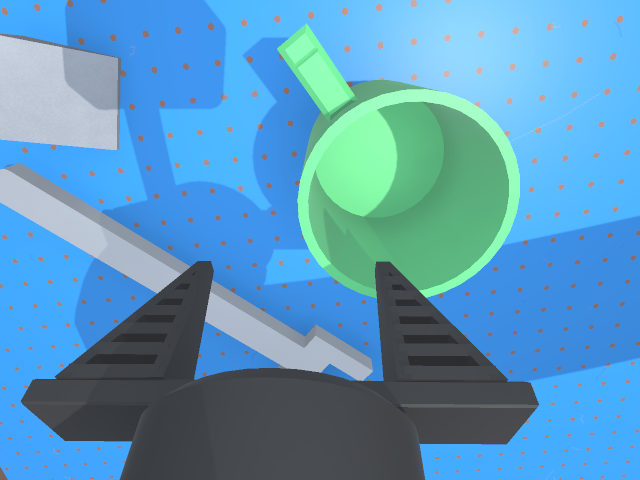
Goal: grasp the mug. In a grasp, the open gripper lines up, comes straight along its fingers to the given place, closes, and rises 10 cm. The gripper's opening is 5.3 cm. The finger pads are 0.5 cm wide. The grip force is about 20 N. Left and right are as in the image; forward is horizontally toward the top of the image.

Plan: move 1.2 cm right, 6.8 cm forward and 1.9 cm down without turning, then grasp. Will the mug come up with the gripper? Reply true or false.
false

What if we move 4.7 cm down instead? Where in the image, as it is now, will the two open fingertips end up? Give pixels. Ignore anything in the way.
[240, 216] and [362, 216]

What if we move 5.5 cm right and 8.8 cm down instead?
[359, 190] and [460, 190]

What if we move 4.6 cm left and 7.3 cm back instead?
[118, 428] and [250, 429]

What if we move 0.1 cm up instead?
[211, 267] and [375, 268]
